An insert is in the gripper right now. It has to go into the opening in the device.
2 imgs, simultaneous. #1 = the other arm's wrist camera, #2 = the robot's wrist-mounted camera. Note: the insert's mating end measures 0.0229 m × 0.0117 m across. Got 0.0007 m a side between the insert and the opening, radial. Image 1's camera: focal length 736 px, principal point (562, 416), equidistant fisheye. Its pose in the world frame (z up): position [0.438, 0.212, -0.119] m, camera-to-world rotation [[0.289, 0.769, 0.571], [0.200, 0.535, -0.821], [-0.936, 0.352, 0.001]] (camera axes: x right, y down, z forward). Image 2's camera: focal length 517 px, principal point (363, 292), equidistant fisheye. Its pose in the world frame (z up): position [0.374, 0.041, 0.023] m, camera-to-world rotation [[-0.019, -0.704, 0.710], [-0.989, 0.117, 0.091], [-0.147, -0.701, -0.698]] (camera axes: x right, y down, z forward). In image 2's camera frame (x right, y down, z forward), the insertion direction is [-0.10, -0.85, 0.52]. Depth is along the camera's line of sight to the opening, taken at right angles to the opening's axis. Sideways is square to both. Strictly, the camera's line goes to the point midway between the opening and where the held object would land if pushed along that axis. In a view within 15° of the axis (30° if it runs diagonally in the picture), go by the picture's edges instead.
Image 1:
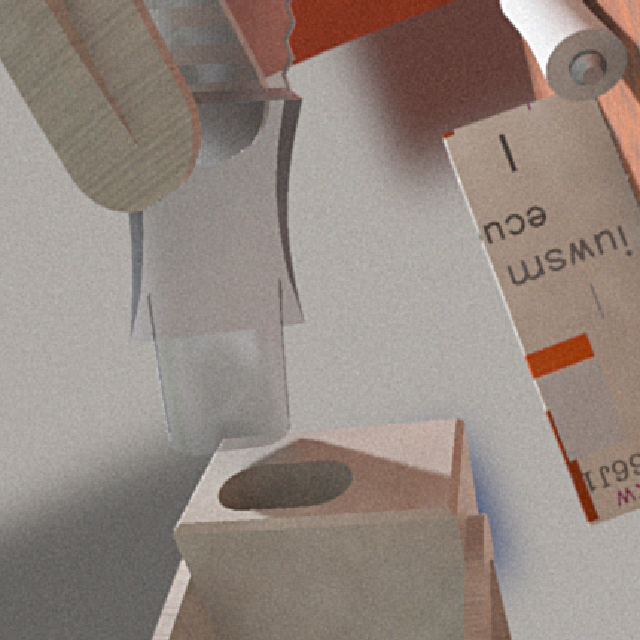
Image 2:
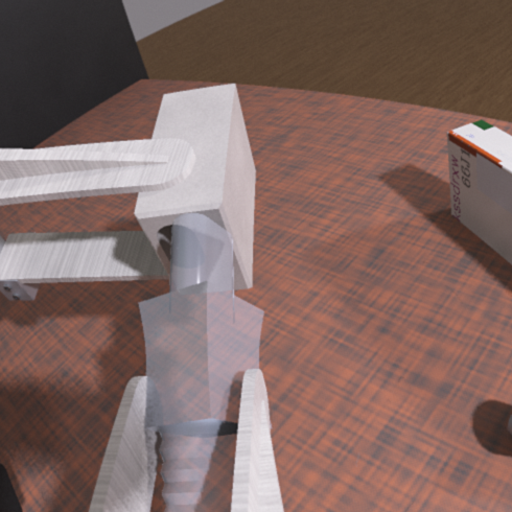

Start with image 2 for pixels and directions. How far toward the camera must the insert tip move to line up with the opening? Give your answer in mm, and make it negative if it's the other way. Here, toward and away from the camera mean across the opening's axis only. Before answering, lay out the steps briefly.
Image 2: tip at (203, 230), opening at (181, 247)
Image 1: tip at (230, 434), opening at (284, 484)
Let g be the gap along the axis, d the offset away from image 2's camera, and s the offset to the right in image 2
s ≈ 6.3 mm
In image 2 it looks -6.1 mm out along the axis: 0.81 g + 0.59 d - 0.01 s = -6.1
In image 1 it looks 11.6 mm out along the axis: 0.85 g - 0.37 d + 0.38 s = 11.6
Solving: g = 4.0 mm, d = -15.7 mm
Answer: -15.7

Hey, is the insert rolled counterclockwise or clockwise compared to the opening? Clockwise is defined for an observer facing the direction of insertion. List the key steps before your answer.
Across its tip, its midline runs from (189, 235) to (218, 224)
Matched to the opening, that would run from (186, 232) to (220, 227)
So it's rolled about 22° counterclockwise
Answer: counterclockwise

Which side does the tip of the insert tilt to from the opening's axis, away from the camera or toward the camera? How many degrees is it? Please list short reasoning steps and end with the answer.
If it were straight, the insert would be seen about 52° from end-on
It's seen about 60° from end-on
Its tail end leans 60 - 52 = 8° away from the camera, so its tip points toward the camera
Answer: toward, 8°

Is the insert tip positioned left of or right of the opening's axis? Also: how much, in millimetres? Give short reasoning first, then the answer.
Tip at (203, 230), opening at (181, 247)
Gap along the axis ≈ 4.0 mm
Pushed straight in, it lands at (204, 219)
Its miss has a component of 19.4 px right
Scale that way ≈ 3.09 px/mm
Offset = 19.4 / 3.09 = 6.3 mm
Answer: right, 6.3 mm

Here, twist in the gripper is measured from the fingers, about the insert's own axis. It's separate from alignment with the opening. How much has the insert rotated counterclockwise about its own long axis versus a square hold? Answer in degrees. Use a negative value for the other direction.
22

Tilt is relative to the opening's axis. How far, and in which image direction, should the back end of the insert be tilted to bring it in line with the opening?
4° to the left

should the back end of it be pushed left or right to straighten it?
left
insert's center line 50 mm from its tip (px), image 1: (207, 156)
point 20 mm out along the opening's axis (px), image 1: (253, 379)
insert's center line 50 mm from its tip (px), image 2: (204, 394)
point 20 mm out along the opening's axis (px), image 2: (175, 300)
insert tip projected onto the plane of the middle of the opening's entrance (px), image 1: (236, 453)
